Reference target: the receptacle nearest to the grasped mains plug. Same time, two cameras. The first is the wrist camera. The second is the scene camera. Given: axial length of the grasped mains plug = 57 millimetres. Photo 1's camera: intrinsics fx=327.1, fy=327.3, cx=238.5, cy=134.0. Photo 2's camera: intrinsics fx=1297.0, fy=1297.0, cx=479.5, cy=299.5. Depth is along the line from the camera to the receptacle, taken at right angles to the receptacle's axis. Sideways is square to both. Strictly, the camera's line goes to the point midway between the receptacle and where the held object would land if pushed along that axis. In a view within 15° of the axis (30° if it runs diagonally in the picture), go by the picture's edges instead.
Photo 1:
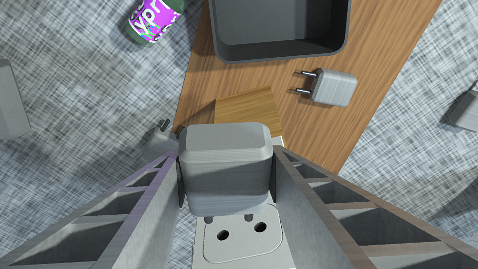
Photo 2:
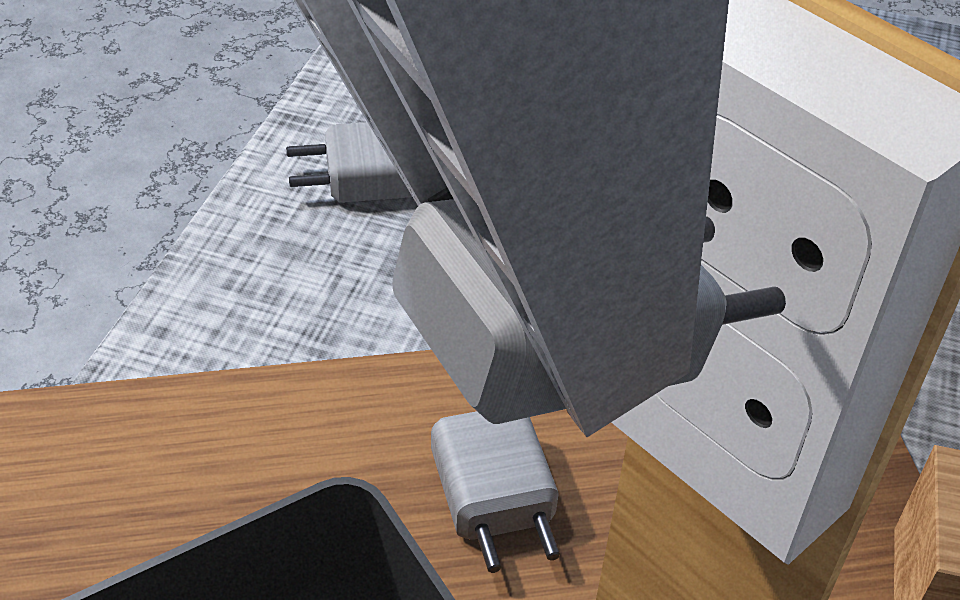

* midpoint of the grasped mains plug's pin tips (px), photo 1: (228, 219)
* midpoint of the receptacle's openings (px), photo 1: (241, 231)
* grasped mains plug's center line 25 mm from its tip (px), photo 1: (227, 188)
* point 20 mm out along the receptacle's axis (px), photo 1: (230, 202)
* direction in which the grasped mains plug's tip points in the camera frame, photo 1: [0.00, 0.70, 0.71]
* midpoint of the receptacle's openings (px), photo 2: (761, 224)
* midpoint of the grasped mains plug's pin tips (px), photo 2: (742, 263)
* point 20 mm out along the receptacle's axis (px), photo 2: (683, 279)
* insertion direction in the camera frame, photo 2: [0.73, -0.47, 0.50]
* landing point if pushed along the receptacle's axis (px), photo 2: (779, 237)
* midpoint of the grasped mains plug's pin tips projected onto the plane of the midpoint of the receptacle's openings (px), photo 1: (234, 232)
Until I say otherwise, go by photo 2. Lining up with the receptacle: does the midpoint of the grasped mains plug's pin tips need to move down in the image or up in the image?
up
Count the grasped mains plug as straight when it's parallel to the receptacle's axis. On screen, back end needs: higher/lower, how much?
Lower, 19°
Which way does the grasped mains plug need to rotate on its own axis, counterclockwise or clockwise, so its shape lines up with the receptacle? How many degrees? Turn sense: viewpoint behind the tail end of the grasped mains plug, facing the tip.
0 degrees
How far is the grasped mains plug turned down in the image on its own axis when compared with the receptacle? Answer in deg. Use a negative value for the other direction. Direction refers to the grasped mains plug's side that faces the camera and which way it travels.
0
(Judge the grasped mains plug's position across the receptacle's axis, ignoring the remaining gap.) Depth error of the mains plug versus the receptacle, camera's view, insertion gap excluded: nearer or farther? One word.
nearer
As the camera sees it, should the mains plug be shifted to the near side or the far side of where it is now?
the far side
